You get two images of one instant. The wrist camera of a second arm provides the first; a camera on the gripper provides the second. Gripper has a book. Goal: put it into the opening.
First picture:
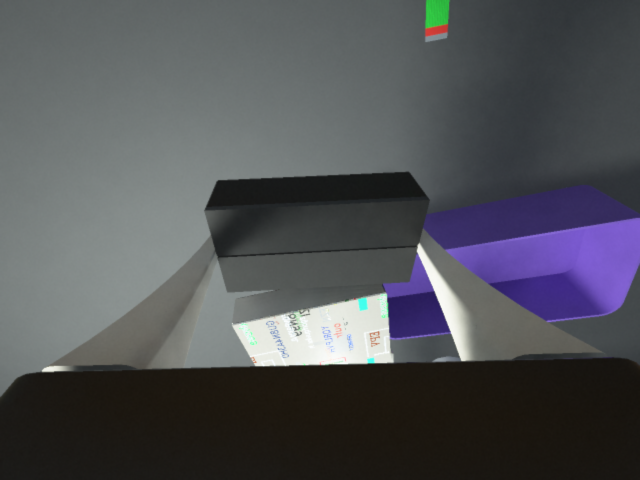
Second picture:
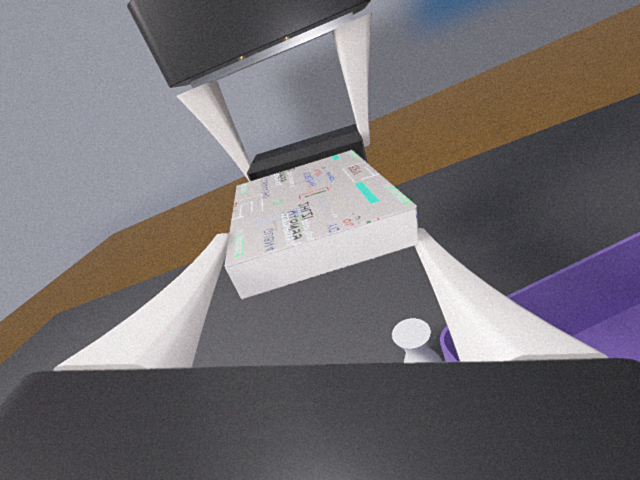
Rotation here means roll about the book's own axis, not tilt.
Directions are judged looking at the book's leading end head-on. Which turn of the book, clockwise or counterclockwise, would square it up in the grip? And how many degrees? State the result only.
counterclockwise, 13 degrees
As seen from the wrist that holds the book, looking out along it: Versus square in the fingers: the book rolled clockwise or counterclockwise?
counterclockwise
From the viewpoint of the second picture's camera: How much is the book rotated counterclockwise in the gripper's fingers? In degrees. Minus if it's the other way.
13
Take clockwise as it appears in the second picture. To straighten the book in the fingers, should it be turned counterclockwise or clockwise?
clockwise
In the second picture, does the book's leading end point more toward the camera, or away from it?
away
